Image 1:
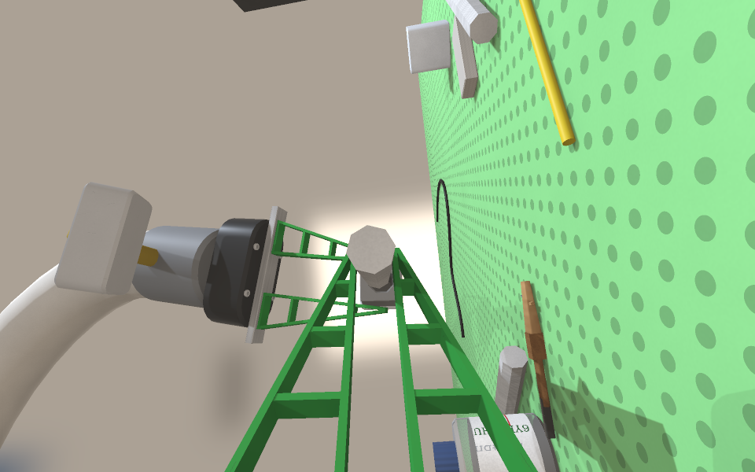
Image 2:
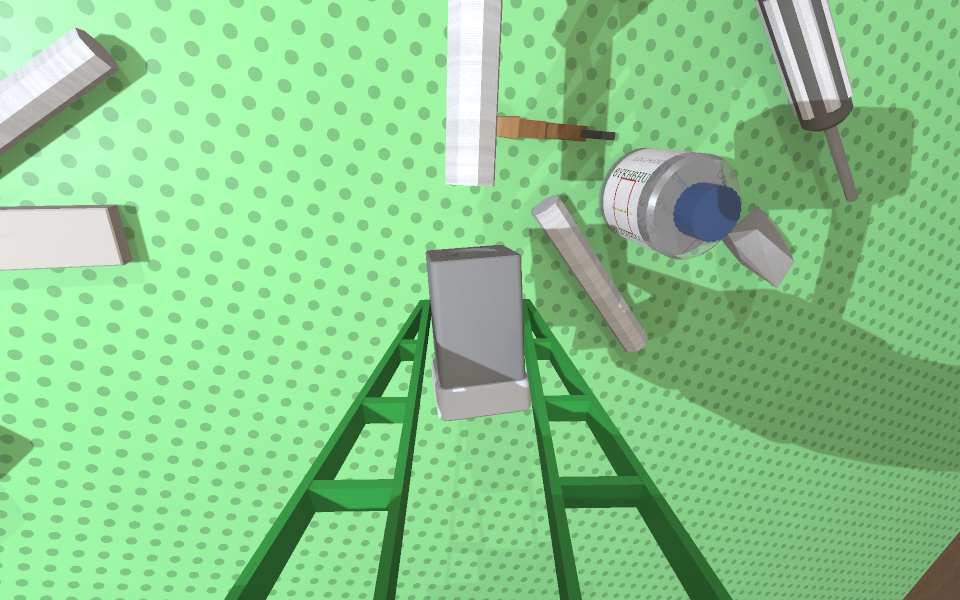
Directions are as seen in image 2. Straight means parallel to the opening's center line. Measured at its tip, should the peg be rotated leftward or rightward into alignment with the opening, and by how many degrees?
Rightward, 5°
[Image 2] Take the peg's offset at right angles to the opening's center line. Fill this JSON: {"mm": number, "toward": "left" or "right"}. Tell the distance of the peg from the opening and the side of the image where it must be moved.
{"mm": 1, "toward": "left"}
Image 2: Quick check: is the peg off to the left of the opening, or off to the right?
It's off to the right.
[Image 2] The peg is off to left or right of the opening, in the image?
Right
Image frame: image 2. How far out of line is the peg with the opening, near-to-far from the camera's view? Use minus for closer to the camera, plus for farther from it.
-2 mm
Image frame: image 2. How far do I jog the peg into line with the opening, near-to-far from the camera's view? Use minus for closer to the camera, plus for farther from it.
+2 mm
